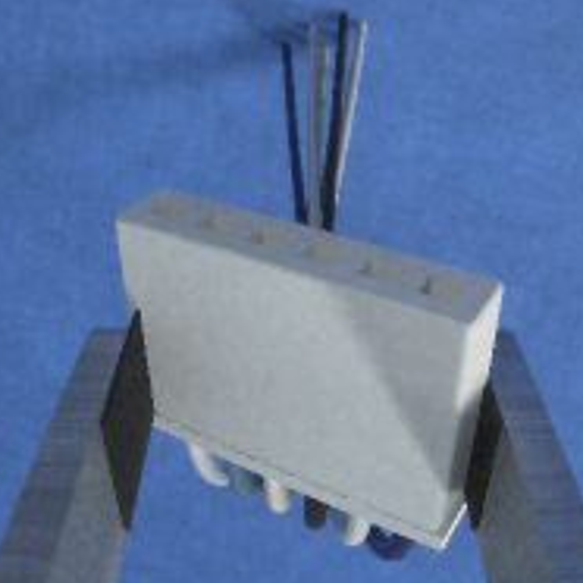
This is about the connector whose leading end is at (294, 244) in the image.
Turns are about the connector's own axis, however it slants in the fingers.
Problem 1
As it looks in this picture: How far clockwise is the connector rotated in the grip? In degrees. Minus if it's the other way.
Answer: 31
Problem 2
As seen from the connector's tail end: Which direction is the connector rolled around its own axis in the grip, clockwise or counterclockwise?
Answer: counterclockwise
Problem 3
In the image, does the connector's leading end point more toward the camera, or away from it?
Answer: toward
